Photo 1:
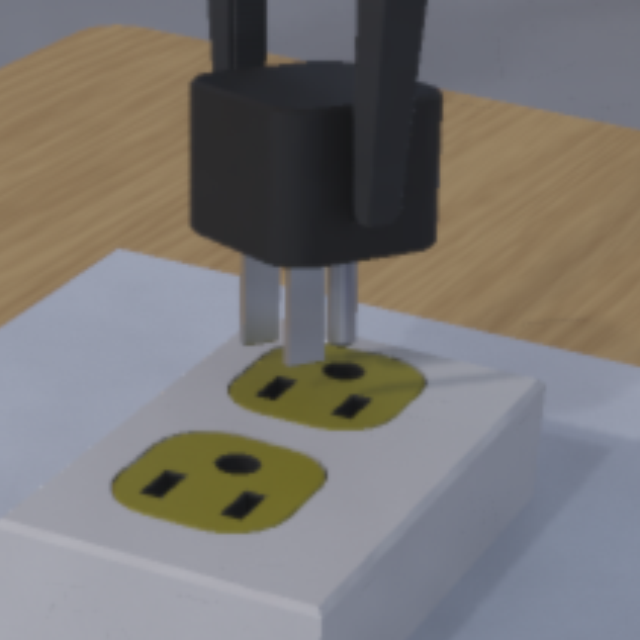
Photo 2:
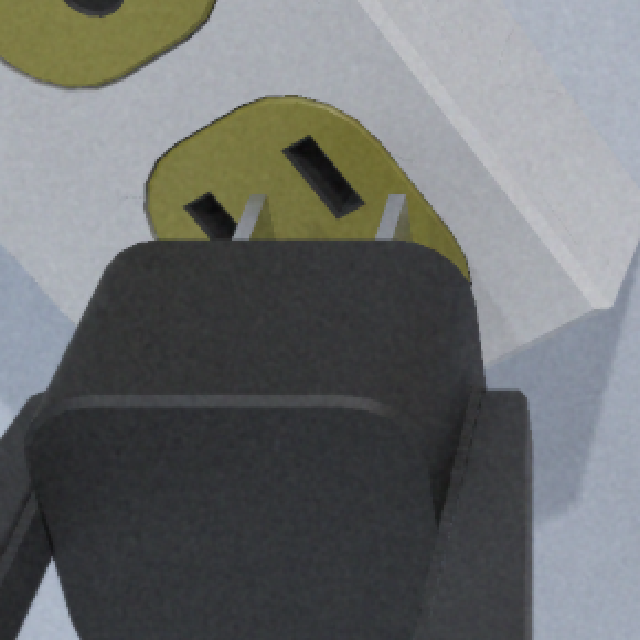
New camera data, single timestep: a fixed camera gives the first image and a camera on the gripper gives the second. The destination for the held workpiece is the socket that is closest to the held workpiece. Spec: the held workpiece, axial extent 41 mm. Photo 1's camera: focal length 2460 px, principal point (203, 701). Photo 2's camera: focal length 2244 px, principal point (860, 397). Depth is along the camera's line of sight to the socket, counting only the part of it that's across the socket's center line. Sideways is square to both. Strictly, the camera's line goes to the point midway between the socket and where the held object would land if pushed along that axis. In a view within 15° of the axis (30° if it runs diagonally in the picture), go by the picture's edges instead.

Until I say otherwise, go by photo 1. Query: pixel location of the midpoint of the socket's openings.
(327, 384)
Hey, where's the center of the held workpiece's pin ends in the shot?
(309, 348)
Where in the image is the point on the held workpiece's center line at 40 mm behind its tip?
(315, 86)
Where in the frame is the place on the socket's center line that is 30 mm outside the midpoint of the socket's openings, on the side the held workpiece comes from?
(339, 199)
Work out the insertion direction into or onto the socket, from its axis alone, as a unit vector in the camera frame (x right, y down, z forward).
[-0.03, 0.84, 0.53]
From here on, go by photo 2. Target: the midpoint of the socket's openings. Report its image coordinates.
(307, 246)
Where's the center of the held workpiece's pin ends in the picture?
(341, 267)
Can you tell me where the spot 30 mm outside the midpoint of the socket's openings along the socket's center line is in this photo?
(192, 426)
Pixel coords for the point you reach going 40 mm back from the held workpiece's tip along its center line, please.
(248, 545)
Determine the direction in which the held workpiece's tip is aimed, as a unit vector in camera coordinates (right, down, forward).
[0.00, -0.60, 0.80]
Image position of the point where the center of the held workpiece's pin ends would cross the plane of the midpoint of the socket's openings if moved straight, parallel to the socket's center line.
(355, 244)
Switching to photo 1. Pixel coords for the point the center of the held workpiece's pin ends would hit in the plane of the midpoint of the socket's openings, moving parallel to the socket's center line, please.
(307, 374)
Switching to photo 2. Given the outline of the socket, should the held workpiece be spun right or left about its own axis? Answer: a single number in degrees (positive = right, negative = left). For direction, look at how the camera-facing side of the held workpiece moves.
-32
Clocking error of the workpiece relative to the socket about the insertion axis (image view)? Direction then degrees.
CW 32 deg
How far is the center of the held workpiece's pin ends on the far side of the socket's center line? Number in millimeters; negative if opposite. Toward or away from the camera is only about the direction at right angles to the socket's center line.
-3
